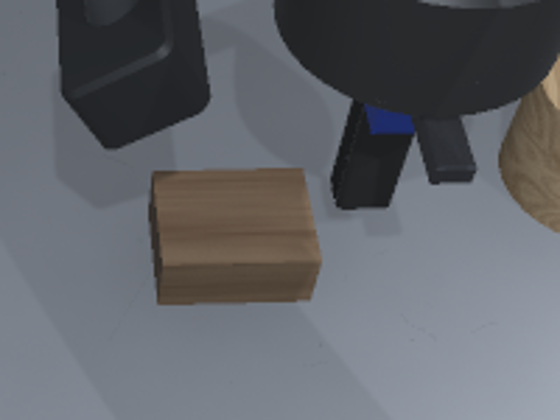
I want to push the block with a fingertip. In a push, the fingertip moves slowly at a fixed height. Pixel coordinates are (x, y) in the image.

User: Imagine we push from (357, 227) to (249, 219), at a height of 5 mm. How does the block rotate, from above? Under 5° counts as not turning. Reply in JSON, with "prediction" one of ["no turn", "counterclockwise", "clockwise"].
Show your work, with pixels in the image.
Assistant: In the image, it goes mostly left.
The center of mass is at (230, 235). Projected to the push's height, it's at (228, 246).
The push's line passes above the center of mass.
Pushing left, above the center of mass, turns it counterclockwise.
Answer: {"prediction": "counterclockwise"}
